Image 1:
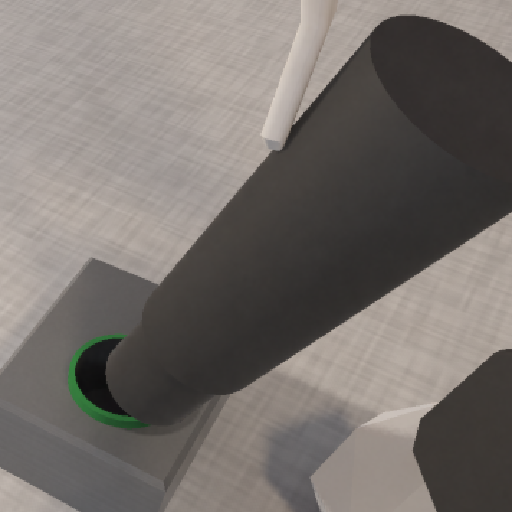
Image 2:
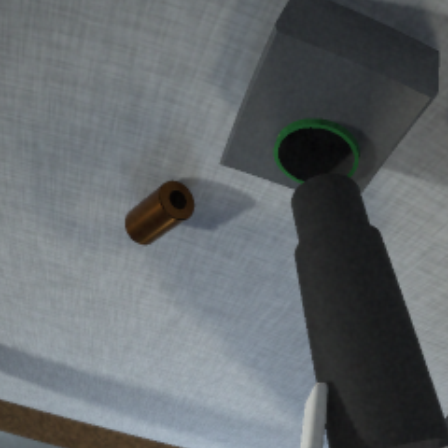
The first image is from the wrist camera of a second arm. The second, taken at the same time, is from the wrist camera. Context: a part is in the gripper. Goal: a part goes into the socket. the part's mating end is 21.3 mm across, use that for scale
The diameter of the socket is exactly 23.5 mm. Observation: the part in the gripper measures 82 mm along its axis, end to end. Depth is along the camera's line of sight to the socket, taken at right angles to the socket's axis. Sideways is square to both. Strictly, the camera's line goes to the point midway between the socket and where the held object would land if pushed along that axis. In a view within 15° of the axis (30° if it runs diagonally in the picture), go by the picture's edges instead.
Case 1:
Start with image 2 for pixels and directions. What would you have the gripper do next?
Swing the part's rear end 20 degrees to the left, pivoting on its leading end. Shift the part 5.5 mm to the left and 7.4 mm toward the viewer. Then push it straight in.
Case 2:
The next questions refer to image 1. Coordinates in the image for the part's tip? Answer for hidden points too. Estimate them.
(148, 383)
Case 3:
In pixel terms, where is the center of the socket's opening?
(125, 375)
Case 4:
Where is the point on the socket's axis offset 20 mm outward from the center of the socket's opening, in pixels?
(140, 318)
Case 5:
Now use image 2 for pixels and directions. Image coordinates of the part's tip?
(324, 195)
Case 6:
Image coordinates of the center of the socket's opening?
(315, 157)
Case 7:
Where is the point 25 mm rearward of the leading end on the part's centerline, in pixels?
(341, 261)
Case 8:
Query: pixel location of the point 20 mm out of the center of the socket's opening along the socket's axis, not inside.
(303, 202)
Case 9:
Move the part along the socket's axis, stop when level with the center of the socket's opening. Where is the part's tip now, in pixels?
(328, 177)
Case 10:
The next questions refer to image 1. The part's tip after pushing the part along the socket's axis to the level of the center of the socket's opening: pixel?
(141, 406)
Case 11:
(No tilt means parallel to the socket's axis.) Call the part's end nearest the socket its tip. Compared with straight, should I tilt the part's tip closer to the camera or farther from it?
Closer to the camera.
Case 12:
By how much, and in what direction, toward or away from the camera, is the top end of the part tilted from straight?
2° toward the camera
